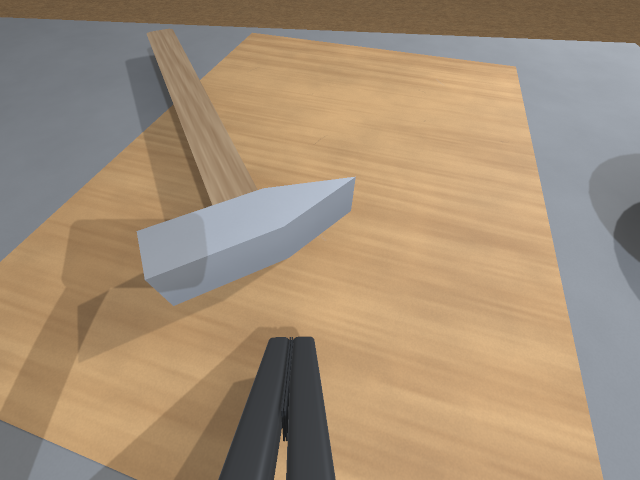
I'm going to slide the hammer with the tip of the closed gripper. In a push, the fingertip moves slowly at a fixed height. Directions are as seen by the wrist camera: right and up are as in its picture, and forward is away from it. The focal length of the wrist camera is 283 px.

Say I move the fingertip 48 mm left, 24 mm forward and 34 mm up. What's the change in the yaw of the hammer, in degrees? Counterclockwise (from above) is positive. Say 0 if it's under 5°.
-16
